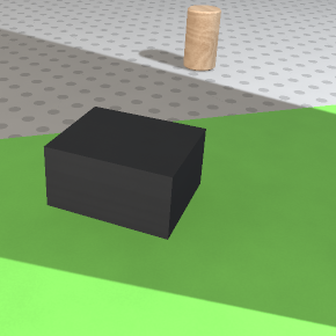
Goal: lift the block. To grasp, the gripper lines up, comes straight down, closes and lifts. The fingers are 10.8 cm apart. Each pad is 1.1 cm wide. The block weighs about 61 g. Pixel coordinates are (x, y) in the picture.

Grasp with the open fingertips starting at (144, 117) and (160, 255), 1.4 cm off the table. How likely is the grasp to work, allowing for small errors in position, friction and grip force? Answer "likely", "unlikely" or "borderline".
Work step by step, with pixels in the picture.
Way in: clear.
The fingers overlap it by 1.4 cm from their tips.
Width at the pads: 5.5 cm
Once gripped, the pads press on it about 10° from head-on.
Weight: about 61 g
Center of mass: (127, 166), 1.1 cm horizontally from the middle of where it's gripped
The pads can hold that.
Answer: likely
